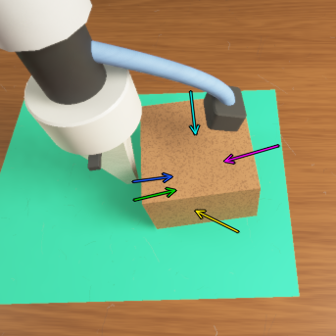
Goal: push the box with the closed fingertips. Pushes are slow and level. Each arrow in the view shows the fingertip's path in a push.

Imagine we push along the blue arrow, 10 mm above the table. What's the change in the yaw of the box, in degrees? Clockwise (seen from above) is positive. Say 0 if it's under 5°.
0
